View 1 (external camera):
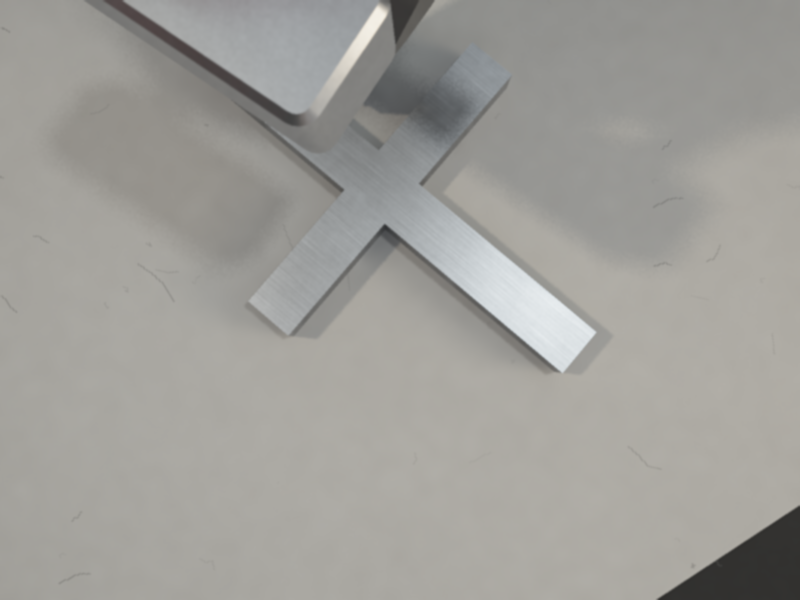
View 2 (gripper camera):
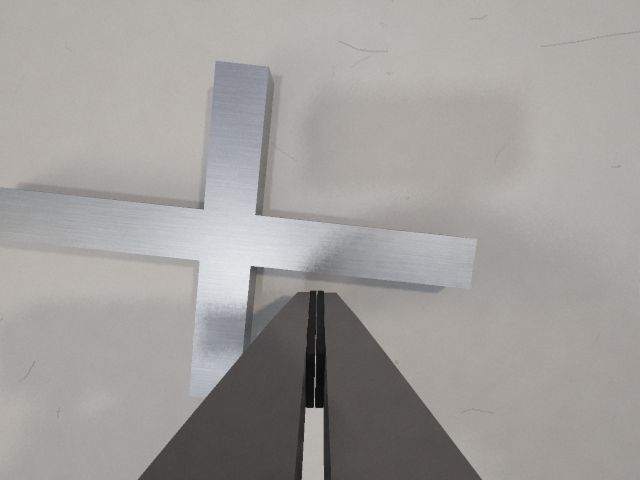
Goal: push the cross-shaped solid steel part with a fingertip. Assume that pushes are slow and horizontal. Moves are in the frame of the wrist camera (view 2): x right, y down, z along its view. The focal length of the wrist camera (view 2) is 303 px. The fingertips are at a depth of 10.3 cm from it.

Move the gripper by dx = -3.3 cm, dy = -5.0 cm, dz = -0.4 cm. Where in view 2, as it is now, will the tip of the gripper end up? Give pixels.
(214, 161)

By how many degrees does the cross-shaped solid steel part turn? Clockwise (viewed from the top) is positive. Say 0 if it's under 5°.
-22

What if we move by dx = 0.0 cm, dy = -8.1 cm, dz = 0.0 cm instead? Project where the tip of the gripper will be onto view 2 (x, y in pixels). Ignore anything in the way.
(316, 73)
